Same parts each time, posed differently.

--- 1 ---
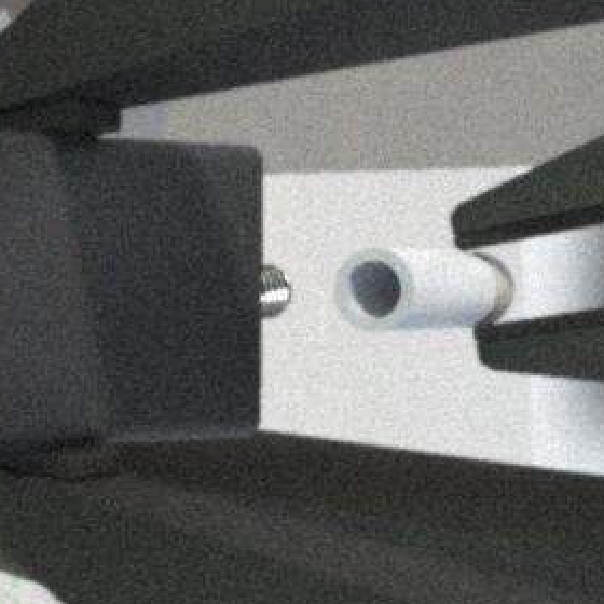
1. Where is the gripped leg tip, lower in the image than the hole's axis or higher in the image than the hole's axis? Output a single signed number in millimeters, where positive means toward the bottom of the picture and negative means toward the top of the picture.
0.2
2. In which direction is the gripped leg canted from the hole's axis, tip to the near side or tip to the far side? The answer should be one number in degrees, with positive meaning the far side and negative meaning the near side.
0
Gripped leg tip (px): [269, 291]
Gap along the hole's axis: 19.9 mm

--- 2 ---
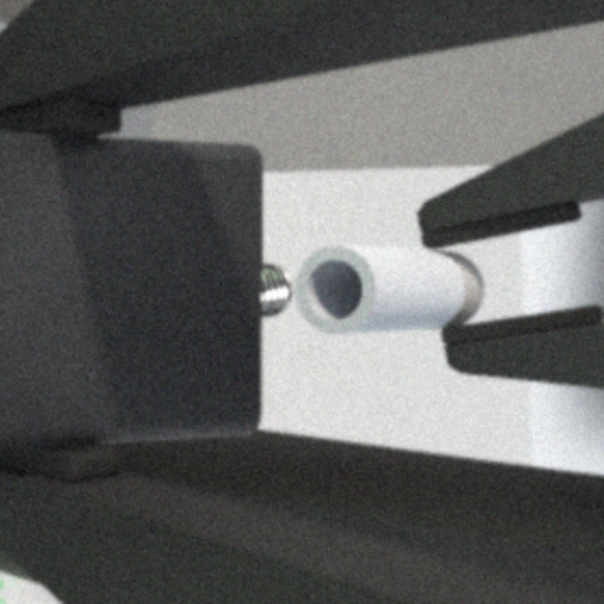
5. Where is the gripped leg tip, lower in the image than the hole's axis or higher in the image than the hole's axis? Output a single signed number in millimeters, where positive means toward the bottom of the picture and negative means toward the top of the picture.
0.0
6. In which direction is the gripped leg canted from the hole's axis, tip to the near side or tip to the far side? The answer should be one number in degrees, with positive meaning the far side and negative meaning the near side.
0
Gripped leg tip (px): [269, 290]
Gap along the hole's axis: 12.0 mm
